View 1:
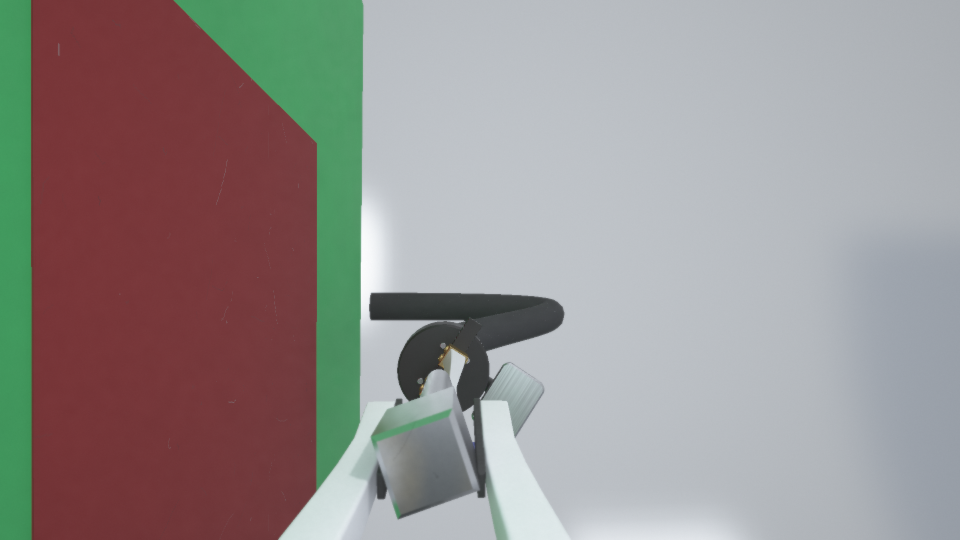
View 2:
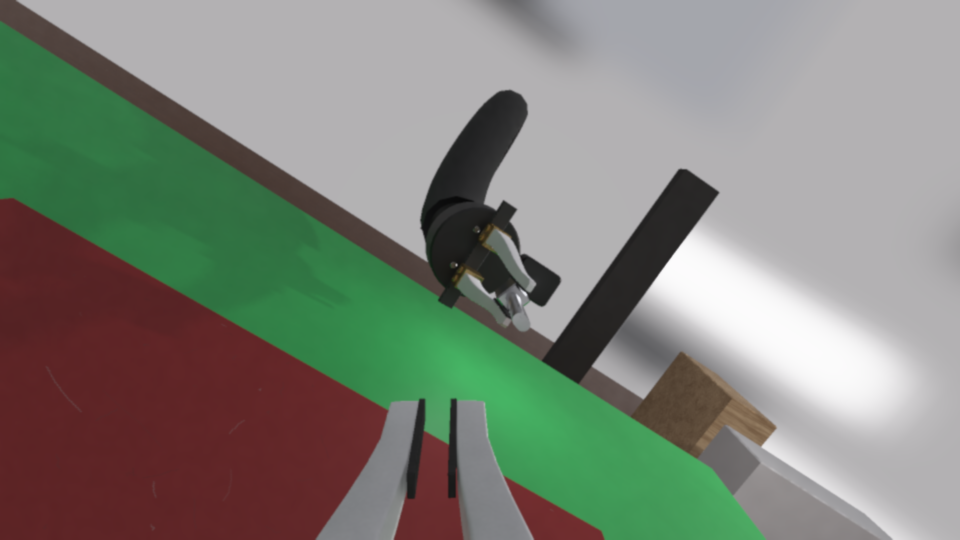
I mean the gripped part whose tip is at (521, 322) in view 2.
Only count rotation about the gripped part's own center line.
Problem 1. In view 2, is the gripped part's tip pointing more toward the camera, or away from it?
toward
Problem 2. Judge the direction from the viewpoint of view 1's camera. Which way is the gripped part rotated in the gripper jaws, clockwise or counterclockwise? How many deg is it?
19° counterclockwise
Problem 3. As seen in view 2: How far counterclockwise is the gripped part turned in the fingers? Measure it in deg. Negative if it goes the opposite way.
-19
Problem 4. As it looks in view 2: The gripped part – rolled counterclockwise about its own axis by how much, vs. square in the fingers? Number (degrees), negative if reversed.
-19
